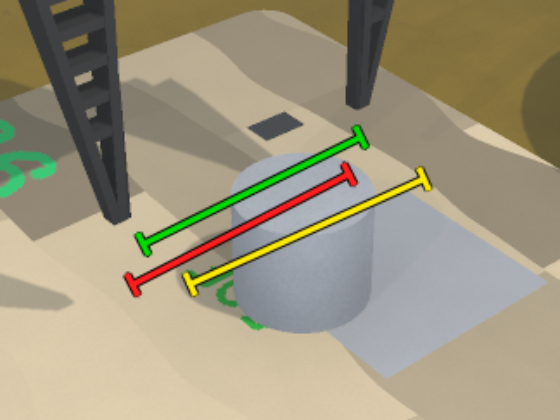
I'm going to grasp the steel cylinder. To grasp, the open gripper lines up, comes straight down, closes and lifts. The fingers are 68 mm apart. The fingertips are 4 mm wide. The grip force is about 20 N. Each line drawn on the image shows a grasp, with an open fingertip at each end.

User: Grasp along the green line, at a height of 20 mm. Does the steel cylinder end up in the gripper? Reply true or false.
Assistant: false
